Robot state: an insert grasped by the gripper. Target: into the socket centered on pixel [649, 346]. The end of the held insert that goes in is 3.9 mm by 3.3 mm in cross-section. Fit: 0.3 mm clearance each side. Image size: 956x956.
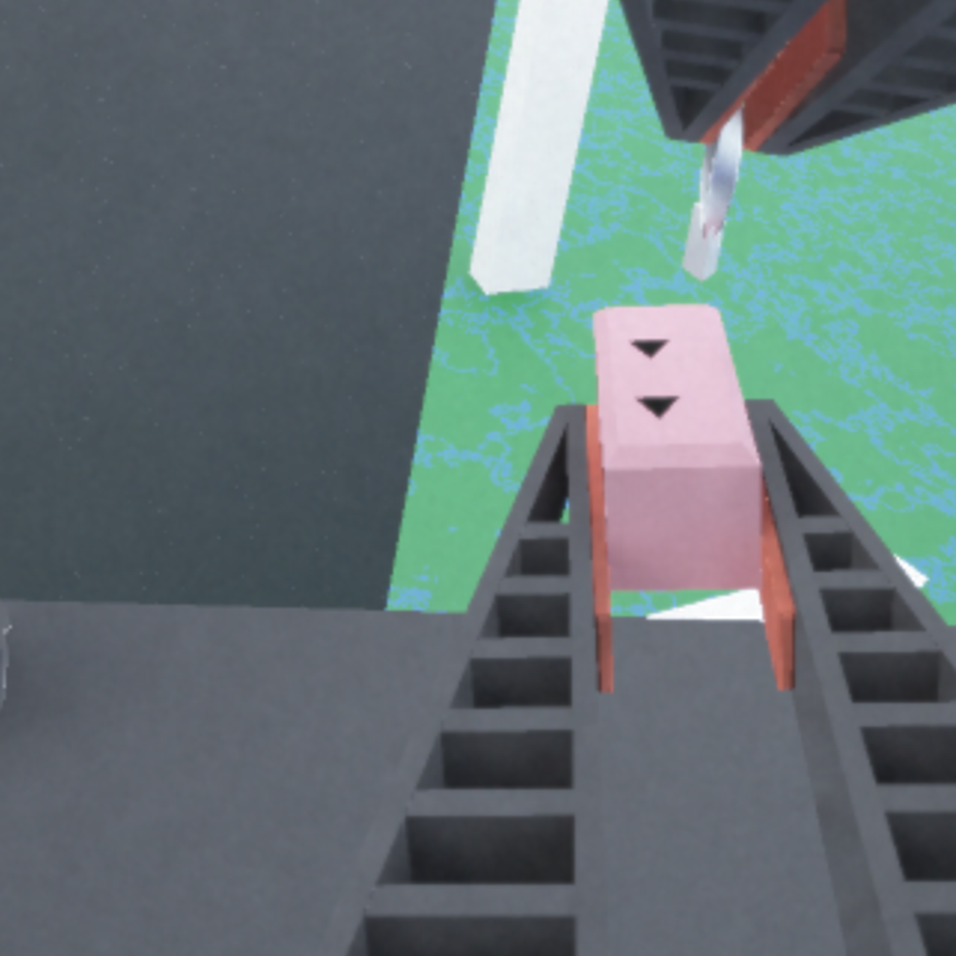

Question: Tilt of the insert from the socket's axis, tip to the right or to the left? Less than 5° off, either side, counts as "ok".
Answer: Left
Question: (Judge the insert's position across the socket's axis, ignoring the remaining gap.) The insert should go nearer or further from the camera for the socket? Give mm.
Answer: Further, 2 mm.
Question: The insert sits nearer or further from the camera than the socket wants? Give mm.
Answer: Nearer, 2 mm.
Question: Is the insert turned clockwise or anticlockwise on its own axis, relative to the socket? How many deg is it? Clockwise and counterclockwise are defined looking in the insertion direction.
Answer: Unclear from this view: probably between 24° clockwise and 18° anticlockwise. I'd look again from closer, or from another side.
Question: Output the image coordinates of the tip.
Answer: (699, 273)
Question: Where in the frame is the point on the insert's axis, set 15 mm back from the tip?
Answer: (723, 150)
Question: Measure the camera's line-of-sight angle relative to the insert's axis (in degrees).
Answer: 67°
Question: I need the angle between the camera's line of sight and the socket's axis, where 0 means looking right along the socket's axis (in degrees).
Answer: 61°
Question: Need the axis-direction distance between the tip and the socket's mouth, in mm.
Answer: 10 mm
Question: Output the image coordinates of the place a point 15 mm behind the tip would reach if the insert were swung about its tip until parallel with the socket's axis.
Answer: (697, 149)
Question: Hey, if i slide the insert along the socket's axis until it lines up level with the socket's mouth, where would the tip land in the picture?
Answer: (701, 356)
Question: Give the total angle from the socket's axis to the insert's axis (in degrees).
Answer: 11°
